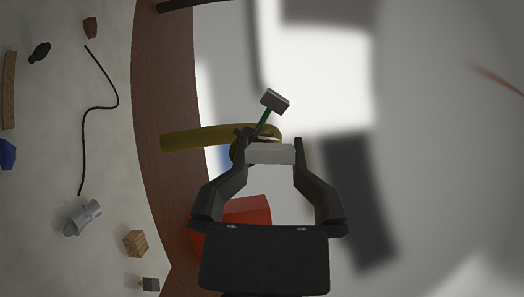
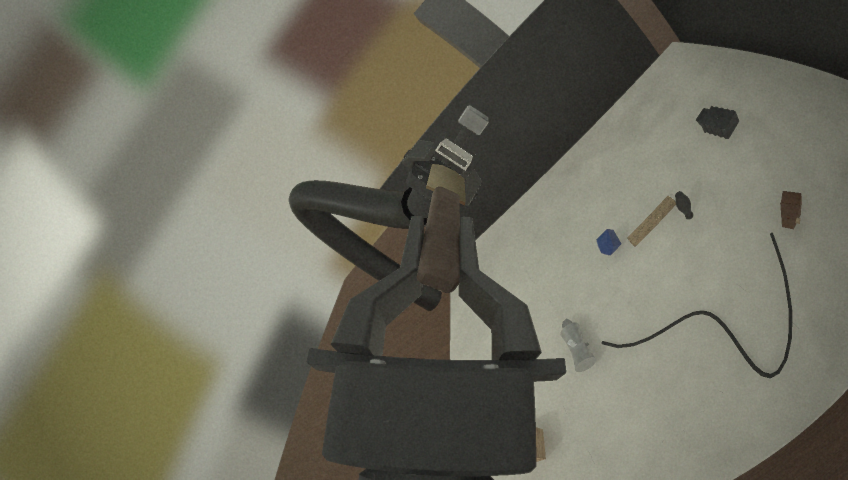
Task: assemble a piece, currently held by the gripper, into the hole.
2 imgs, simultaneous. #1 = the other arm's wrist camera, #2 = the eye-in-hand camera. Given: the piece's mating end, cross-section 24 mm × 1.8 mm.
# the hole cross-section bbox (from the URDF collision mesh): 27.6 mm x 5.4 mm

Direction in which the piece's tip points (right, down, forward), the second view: [0.10, -0.52, 0.85]
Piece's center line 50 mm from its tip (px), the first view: (266, 137)

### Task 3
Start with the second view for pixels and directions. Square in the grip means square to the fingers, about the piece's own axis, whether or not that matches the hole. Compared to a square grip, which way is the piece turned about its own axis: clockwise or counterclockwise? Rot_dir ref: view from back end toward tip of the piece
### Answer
Clockwise
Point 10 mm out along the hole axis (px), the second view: (451, 158)

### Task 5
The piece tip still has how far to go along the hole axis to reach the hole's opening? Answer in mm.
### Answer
Unclear at this size: about 46 to 74 mm. A closer look would help.
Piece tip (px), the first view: (270, 140)
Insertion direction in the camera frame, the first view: [-0.08, 0.15, -0.99]
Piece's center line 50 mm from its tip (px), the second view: (445, 196)
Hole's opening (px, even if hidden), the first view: (271, 148)

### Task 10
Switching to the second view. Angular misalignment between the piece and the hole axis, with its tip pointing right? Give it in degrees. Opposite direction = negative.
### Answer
-6

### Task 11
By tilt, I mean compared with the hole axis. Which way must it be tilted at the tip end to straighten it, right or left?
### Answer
right
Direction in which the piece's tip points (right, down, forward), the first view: [0.07, 0.11, -0.99]
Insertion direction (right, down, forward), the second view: [0.20, -0.42, 0.89]

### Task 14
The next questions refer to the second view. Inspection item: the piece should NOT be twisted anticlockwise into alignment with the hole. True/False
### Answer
True

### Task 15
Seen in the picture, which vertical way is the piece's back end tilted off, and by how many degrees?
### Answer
Down, 6°

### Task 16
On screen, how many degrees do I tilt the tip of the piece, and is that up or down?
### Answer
6°, down
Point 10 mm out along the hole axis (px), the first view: (271, 146)
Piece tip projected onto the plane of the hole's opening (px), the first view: (268, 147)
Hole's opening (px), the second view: (453, 156)
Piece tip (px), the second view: (448, 168)
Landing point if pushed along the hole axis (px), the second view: (456, 156)

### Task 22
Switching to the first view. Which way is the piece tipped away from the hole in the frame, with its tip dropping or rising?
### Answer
rising

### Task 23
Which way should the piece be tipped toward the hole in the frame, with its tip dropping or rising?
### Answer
dropping
